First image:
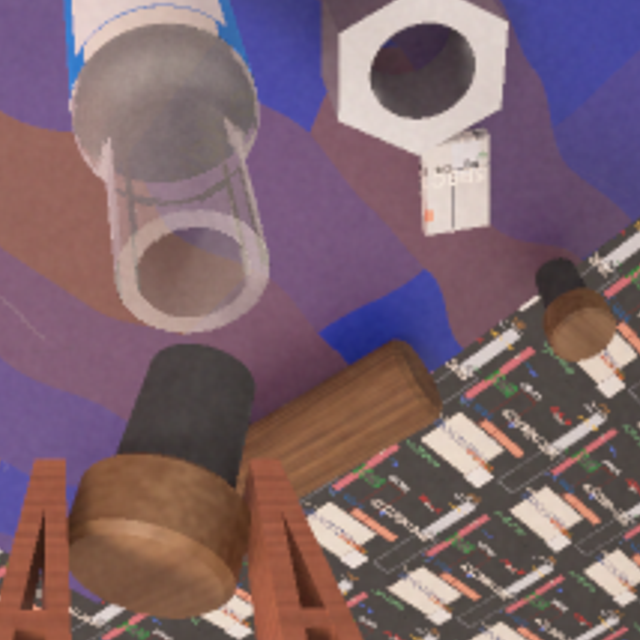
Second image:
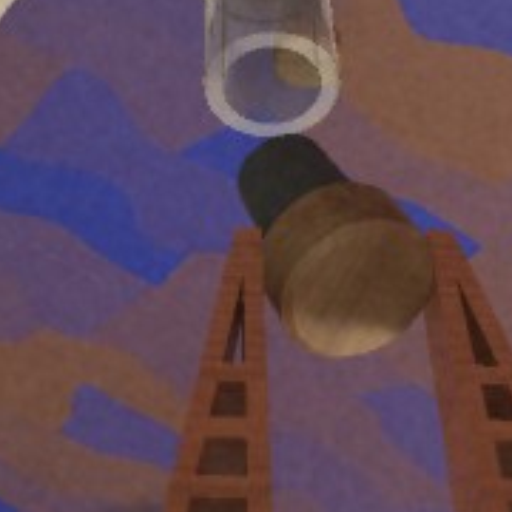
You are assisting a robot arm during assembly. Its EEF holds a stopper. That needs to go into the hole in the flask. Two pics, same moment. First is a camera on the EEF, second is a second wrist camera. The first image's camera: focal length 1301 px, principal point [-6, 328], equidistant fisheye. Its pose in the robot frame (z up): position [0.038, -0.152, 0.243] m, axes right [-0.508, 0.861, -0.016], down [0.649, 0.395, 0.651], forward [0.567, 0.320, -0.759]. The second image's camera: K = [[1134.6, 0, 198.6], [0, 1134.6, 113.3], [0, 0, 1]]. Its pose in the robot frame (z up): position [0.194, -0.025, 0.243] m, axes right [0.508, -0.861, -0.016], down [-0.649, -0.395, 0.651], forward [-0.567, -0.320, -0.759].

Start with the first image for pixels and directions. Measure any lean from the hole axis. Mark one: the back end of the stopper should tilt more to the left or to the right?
right
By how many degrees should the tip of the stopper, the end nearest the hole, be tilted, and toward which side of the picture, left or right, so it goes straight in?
19° to the left
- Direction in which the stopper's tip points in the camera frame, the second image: [-0.28, -0.46, 0.84]
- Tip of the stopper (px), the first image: [202, 378]
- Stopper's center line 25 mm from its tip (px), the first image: [146, 570]
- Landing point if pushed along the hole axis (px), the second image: [277, 84]
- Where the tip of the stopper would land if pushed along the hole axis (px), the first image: [186, 275]
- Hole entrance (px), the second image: [271, 86]
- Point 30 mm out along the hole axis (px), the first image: [220, 450]
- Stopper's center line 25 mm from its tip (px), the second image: [360, 290]
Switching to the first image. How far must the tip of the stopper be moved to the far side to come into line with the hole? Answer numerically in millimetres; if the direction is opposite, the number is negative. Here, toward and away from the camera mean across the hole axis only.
-0.2
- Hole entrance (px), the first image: [192, 273]
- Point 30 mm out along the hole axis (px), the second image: [279, 242]
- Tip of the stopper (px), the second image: [282, 175]
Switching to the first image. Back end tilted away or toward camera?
away
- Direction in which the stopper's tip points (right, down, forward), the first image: [0.31, -0.75, 0.58]
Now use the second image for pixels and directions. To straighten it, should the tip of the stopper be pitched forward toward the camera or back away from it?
The tip should be pitched forward toward the camera.
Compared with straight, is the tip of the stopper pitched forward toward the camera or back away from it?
The tip is pitched back away from the camera.
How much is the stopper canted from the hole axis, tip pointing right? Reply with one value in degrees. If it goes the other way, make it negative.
-18
